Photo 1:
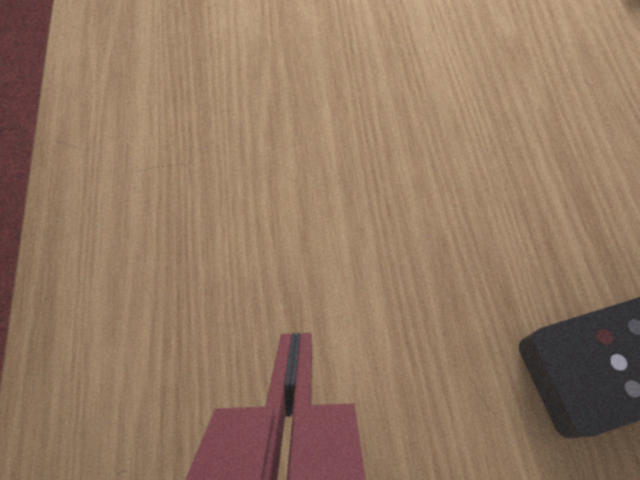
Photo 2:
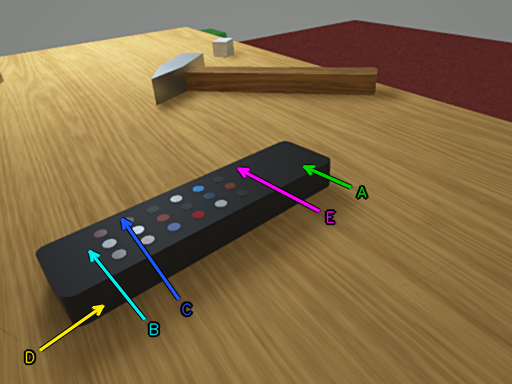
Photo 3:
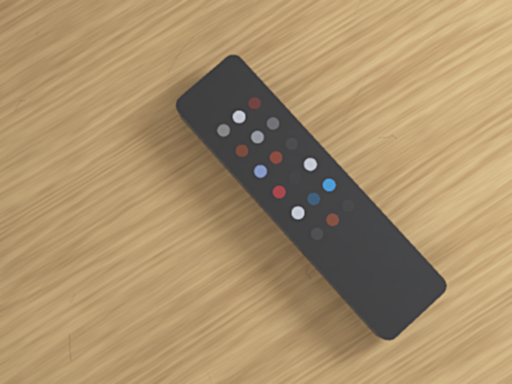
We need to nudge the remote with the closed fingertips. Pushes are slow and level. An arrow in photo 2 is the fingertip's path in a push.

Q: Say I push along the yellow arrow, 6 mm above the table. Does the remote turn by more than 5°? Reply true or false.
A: false
